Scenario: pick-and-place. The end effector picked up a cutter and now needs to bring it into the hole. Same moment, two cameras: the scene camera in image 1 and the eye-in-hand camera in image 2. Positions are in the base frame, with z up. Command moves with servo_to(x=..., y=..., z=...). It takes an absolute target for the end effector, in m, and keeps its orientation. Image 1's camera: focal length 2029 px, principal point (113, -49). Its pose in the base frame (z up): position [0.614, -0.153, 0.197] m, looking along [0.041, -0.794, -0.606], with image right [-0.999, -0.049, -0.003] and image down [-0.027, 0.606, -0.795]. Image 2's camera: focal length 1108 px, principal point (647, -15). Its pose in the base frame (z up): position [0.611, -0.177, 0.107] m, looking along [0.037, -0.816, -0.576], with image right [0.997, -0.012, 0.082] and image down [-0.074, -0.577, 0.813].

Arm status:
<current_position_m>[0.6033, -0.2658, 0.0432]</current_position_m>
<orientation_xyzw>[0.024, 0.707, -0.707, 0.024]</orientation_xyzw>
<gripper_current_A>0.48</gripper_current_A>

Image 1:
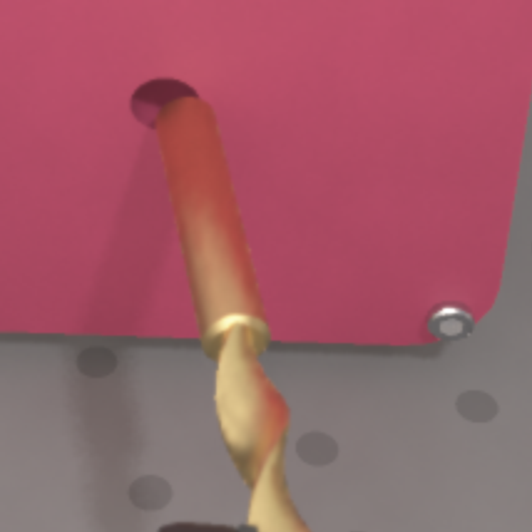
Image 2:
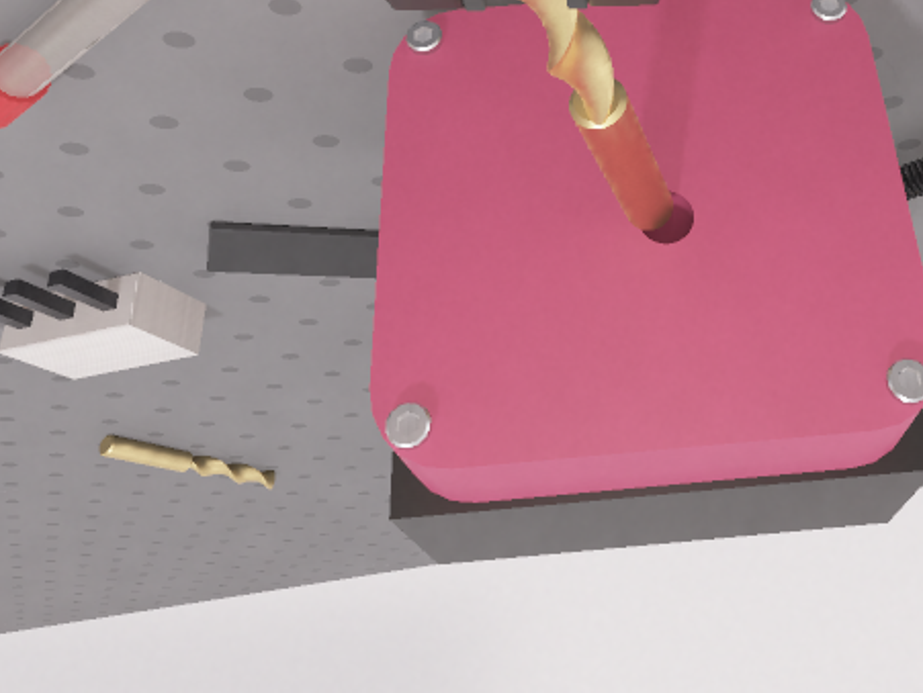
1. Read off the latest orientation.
[0.024, 0.707, -0.707, 0.024]
